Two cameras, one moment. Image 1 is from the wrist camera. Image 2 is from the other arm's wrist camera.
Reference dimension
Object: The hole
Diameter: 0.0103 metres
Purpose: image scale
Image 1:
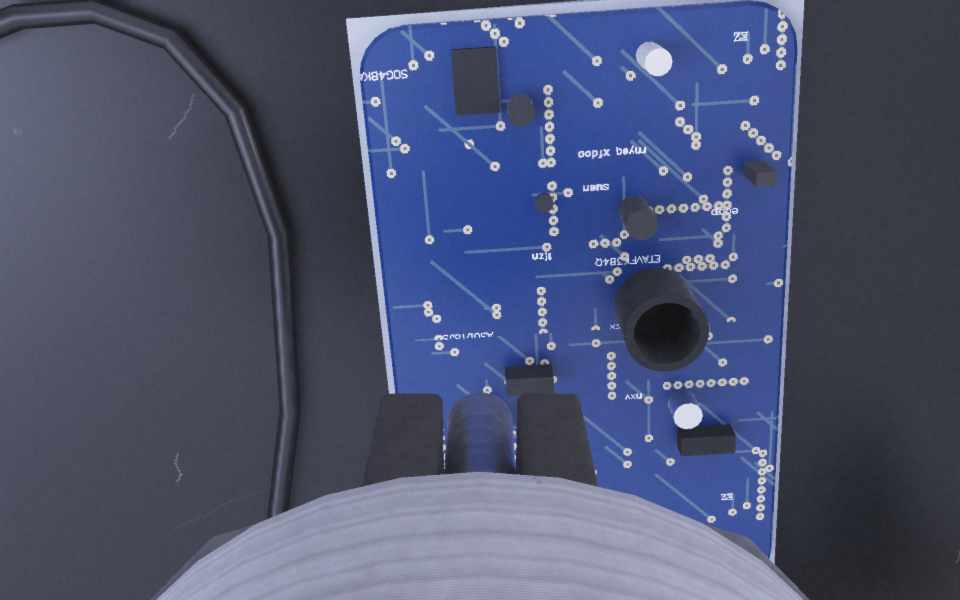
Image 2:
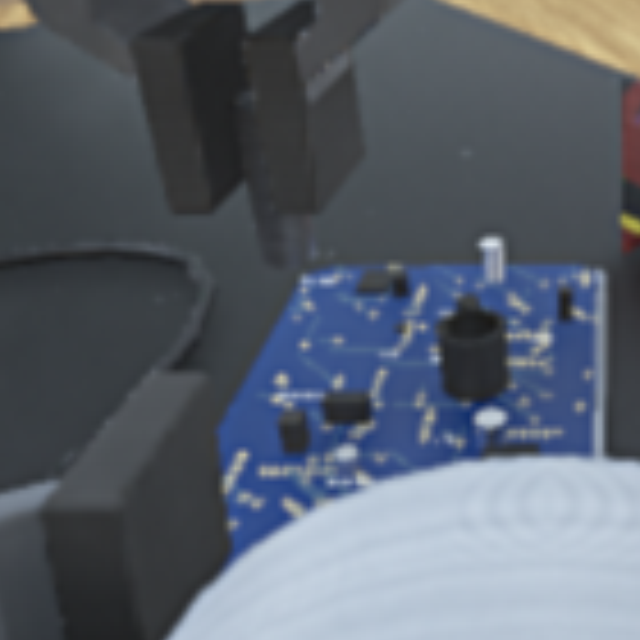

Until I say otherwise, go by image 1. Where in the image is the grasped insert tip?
(480, 421)
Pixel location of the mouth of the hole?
(666, 333)
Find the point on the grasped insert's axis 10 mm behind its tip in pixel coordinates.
(480, 458)
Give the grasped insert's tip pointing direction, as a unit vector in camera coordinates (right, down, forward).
[0.00, -0.36, 0.93]
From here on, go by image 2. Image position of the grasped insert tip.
(289, 256)
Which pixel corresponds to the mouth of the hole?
(471, 325)
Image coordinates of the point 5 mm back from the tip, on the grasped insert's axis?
(284, 229)
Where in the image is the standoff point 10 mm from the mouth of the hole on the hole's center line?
(466, 276)
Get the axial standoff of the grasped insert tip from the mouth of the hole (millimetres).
16.6 mm
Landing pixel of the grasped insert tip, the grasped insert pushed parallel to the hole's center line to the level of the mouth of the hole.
(305, 339)
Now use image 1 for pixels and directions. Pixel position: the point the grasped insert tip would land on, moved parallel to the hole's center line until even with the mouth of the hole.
(480, 370)
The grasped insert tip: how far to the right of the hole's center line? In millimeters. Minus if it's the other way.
-29.5
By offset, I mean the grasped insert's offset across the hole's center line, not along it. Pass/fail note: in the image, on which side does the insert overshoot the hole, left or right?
Left
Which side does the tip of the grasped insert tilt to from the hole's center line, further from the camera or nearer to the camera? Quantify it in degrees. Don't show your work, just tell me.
0°
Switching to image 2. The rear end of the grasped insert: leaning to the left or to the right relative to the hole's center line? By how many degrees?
0°
